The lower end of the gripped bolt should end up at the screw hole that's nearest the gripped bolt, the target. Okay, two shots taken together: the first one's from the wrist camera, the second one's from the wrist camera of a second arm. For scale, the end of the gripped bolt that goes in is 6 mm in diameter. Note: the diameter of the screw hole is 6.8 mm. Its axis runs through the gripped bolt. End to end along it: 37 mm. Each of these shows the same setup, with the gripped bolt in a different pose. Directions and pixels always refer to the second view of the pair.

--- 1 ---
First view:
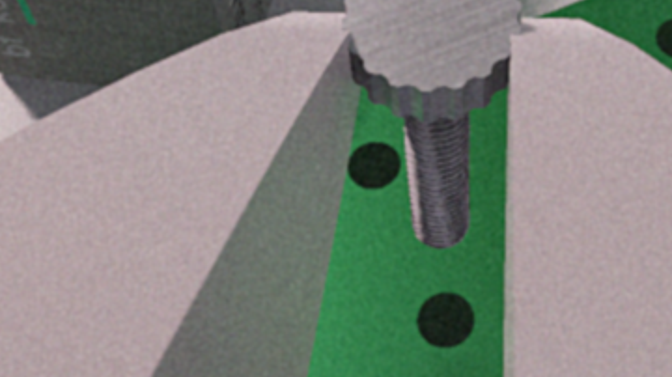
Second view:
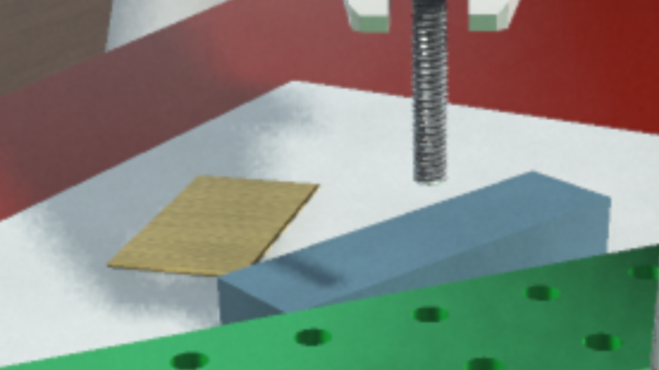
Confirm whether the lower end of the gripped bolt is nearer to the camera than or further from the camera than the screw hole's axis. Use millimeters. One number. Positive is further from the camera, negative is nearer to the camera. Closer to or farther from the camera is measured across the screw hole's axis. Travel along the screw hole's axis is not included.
+0.1
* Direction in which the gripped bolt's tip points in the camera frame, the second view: [0.03, 0.85, 0.52]
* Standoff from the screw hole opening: 25.0 mm

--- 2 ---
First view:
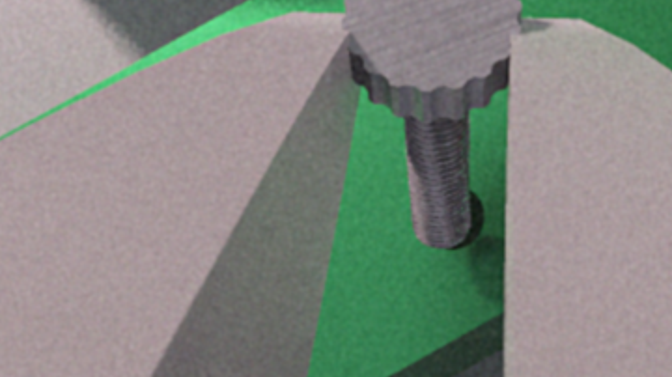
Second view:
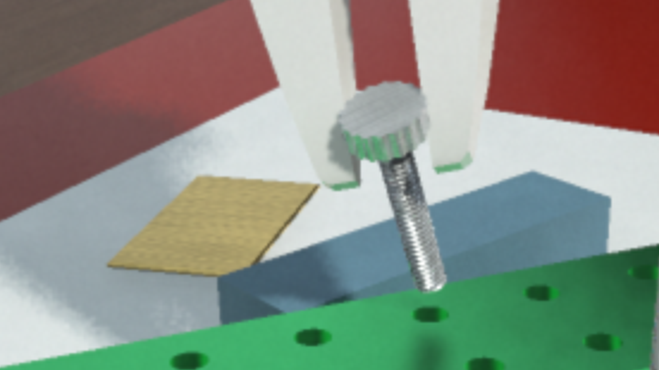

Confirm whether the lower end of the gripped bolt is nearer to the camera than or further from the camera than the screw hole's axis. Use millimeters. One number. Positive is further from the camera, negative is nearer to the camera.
+1.3
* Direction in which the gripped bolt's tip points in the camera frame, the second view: [0.25, 0.63, 0.74]
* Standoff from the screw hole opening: 5.6 mm

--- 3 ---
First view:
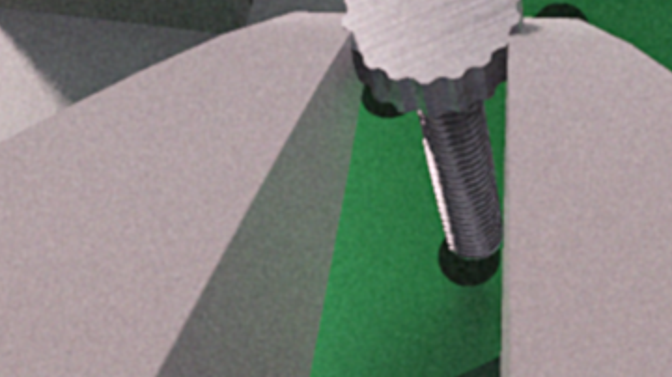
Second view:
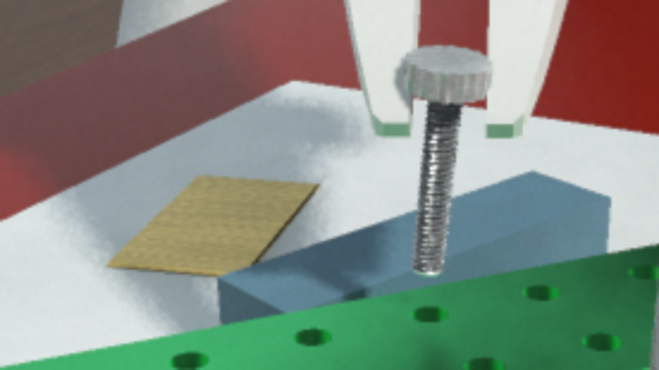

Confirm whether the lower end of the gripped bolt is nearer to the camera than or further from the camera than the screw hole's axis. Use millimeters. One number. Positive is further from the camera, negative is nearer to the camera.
+1.3
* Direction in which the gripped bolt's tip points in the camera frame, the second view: [-0.07, 0.82, 0.57]
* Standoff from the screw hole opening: 8.2 mm

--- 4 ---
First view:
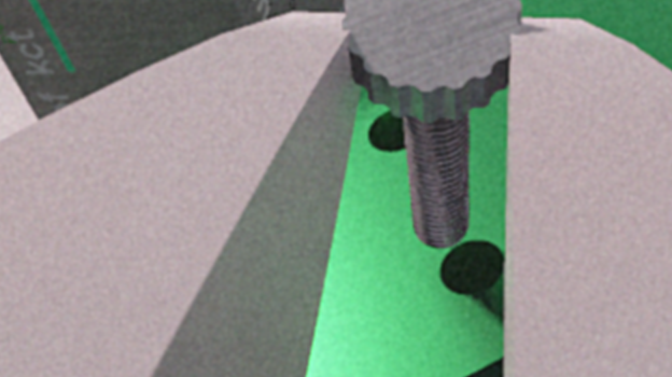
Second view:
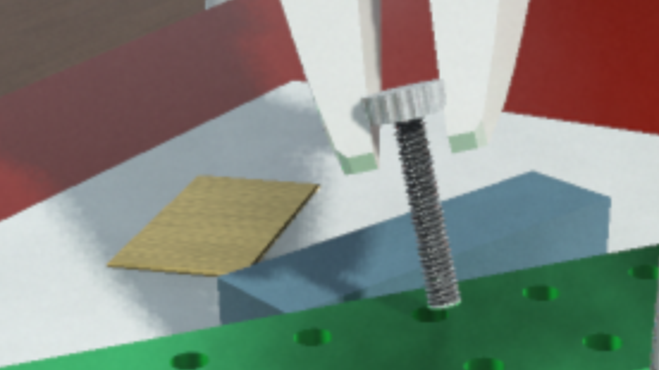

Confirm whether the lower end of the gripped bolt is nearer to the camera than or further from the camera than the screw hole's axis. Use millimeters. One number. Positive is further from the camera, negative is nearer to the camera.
-3.2
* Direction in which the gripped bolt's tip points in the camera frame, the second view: [0.21, 0.93, 0.30]
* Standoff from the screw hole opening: 3.4 mm
